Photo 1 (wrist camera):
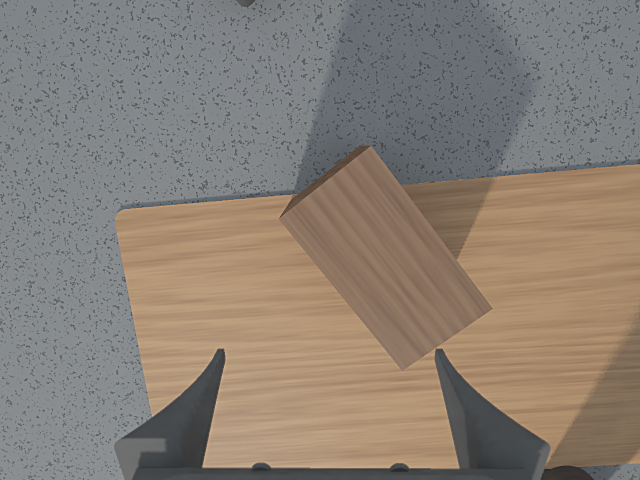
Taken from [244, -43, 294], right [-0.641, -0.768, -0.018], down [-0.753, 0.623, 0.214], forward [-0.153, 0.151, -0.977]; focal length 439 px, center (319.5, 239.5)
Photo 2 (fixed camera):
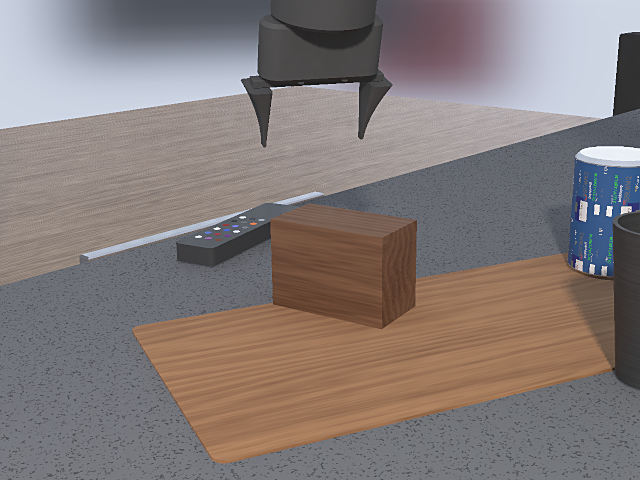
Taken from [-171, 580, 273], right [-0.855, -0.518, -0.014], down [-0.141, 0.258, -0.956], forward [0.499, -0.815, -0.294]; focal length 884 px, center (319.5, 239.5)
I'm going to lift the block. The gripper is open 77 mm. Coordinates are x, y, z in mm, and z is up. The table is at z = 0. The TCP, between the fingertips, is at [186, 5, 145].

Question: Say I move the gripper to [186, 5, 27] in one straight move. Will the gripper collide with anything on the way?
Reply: Yes

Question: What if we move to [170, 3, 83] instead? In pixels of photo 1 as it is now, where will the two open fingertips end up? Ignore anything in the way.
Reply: [275, 317] and [427, 317]

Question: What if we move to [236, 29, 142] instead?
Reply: [85, 292] and [295, 291]
